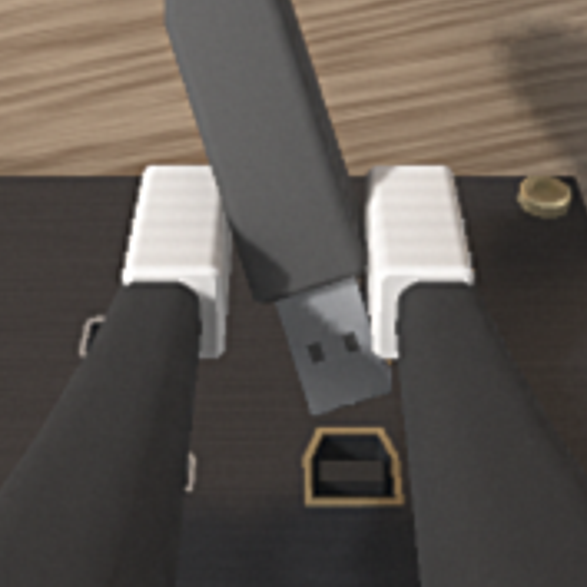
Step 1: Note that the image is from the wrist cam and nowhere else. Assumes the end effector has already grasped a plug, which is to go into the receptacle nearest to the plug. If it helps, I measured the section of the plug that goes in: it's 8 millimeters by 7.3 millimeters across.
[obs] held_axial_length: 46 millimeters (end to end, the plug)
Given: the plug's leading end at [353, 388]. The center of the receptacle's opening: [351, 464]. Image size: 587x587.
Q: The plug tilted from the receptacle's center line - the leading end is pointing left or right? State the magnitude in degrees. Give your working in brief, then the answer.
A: Leading end at [353, 388]
30 mm back along its center line: [258, 96]
If it were straight, that would be at [359, 134]
The difference has a component of 108.7 px left
At about 10.62 px/mm, that's 108.7 / 10.62 = 10.2 mm
Its back end leans asin(10.2 / 30) = 20° that way, so its leading end points right
Answer: right, 20 deg
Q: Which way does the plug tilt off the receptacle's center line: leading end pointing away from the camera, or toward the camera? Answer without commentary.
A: toward
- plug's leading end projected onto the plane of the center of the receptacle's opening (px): [351, 464]
